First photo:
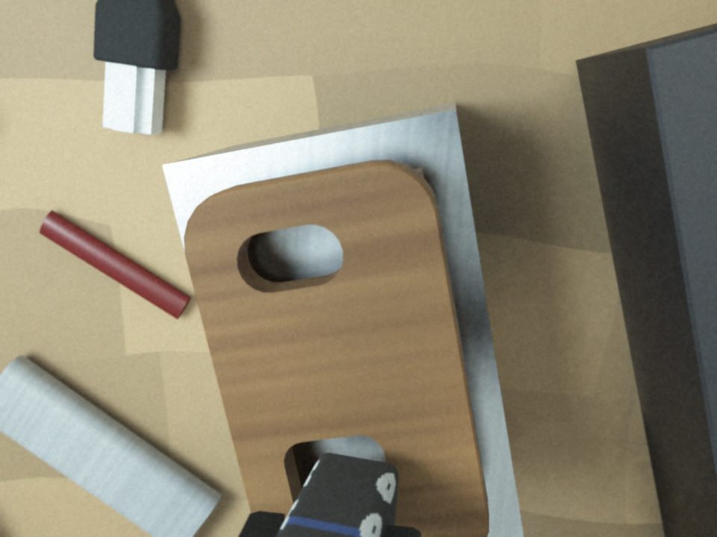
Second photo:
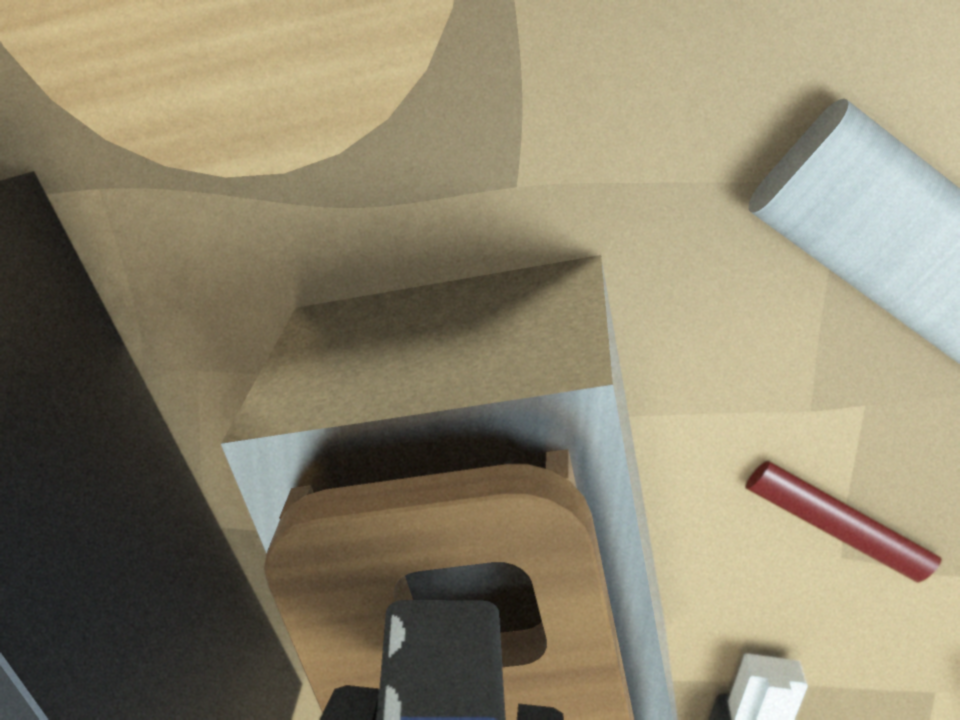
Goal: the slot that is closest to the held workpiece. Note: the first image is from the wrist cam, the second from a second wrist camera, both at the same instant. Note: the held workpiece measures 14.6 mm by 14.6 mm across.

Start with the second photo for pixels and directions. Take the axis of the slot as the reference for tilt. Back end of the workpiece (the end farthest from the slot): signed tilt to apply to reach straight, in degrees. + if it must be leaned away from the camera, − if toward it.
2°

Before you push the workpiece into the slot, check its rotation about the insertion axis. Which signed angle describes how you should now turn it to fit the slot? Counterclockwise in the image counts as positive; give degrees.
+15°

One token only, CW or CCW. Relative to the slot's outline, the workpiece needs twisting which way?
CCW

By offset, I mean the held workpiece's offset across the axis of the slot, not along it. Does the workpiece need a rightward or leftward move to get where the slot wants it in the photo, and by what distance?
Rightward, 3.5 mm

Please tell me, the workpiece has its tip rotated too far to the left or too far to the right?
Too far to the left.

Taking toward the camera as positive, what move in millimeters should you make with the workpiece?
1.2 mm

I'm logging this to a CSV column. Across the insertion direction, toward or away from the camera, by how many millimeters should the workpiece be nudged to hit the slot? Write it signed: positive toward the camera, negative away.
1.2
